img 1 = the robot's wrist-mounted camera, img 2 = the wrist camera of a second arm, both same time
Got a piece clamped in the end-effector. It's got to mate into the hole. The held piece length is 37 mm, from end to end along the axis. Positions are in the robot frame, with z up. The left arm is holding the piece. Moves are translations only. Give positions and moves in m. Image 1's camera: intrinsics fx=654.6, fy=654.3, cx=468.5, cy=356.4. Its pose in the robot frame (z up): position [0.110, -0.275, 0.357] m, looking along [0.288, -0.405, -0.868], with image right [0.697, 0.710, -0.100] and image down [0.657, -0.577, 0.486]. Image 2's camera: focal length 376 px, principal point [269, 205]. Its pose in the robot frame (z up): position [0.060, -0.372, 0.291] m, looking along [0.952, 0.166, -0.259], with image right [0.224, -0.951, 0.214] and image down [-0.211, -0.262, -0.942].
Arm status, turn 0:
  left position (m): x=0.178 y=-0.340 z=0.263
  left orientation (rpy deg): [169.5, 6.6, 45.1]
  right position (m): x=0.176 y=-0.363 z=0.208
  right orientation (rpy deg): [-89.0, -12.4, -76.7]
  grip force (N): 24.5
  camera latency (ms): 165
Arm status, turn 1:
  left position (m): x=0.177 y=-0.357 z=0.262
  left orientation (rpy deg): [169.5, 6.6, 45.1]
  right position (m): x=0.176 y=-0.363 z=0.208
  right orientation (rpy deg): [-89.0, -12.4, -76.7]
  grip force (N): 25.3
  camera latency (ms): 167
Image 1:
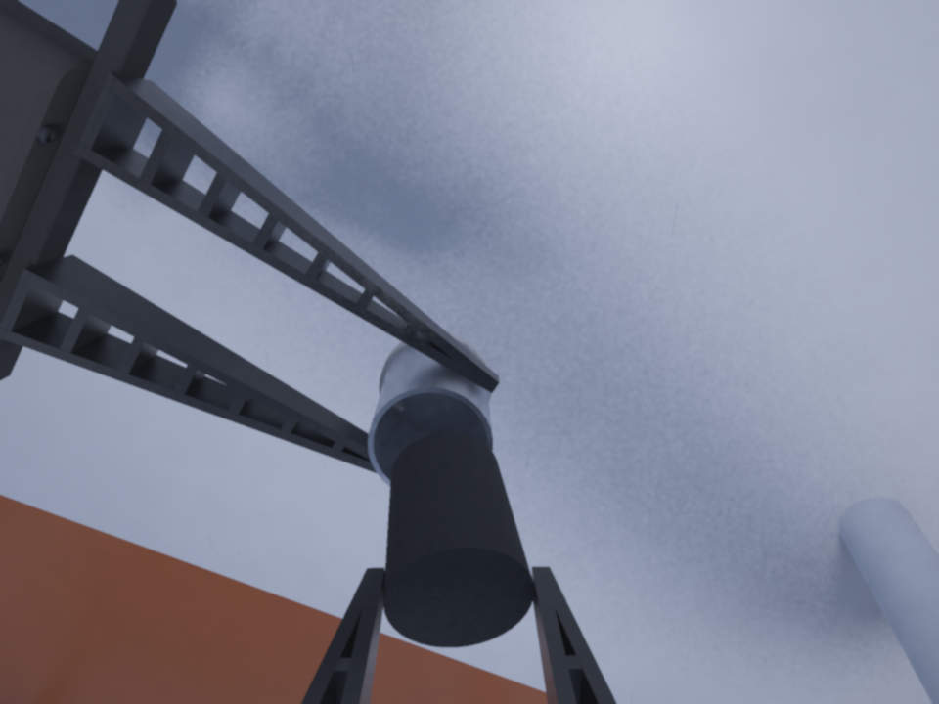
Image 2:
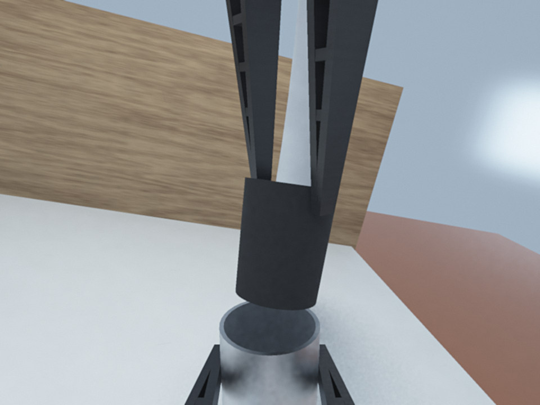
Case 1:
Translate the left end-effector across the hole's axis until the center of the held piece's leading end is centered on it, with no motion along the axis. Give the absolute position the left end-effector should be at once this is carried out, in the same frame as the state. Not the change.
x=0.171 y=-0.356 z=0.262
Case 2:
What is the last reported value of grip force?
25.3 N
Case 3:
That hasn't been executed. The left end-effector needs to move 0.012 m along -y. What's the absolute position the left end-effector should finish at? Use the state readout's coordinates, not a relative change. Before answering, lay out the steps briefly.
Now at x=0.177 y=-0.357 z=0.262
Move by x=0.000 y=-0.012 z=0.000
x: 0.177 + 0.000 = 0.177
y: -0.357 - 0.012 = -0.369
z: 0.262 + 0.000 = 0.262
Final answer: x=0.177 y=-0.369 z=0.262
